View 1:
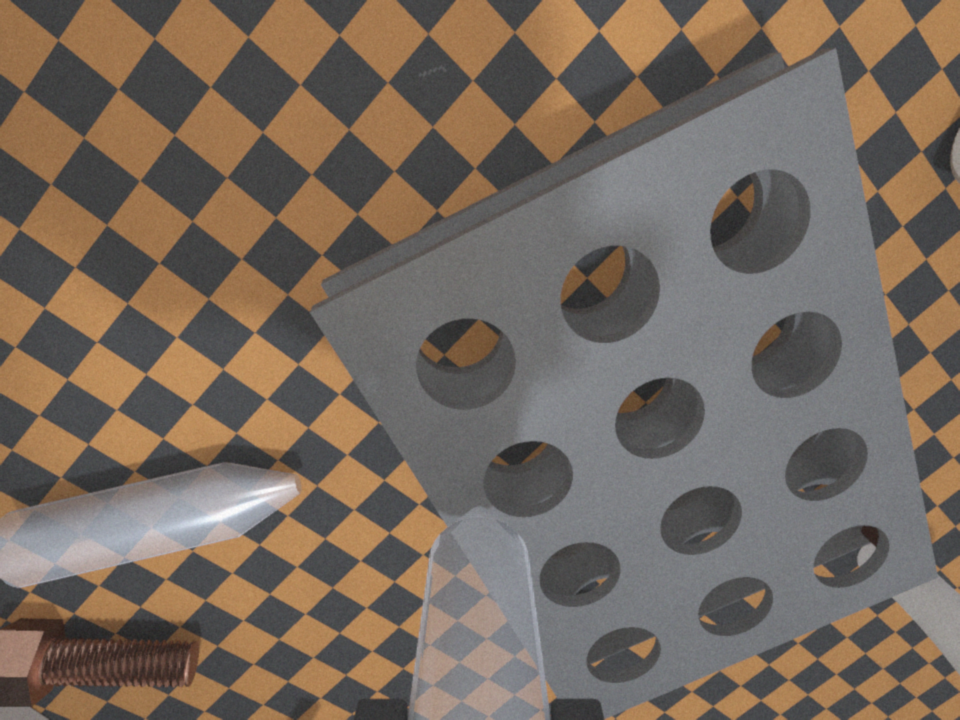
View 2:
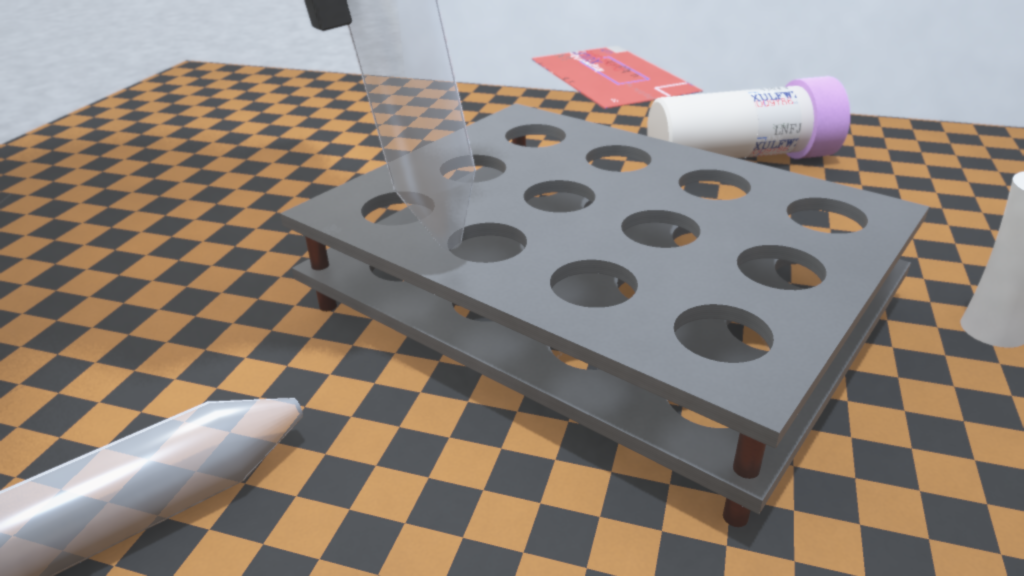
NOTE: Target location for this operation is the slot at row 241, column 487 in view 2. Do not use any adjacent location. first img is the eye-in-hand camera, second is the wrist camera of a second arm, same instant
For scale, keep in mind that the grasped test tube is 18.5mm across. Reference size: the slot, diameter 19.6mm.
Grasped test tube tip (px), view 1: (479, 516)
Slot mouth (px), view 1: (528, 480)
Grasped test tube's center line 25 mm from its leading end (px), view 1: (479, 589)
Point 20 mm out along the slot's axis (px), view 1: (548, 541)
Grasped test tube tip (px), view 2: (451, 245)
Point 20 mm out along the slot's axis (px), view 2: (483, 166)
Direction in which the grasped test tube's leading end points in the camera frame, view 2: [0.18, 0.86, 0.48]
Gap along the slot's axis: 0.005 m
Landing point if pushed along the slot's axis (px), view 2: (452, 262)
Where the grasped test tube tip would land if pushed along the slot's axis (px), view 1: (476, 502)

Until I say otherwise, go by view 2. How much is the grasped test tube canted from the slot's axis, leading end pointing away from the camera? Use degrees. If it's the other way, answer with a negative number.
-5

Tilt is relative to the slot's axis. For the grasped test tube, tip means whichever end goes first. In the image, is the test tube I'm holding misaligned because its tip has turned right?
Yes

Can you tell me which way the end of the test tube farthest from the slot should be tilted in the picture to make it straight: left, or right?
Right

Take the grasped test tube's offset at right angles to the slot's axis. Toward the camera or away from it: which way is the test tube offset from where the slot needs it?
Toward

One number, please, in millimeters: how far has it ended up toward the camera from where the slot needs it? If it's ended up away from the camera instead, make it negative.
+9 mm

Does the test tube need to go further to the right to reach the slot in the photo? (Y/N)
Y

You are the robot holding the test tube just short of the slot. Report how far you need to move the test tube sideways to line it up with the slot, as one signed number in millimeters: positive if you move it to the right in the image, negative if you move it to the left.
+9 mm
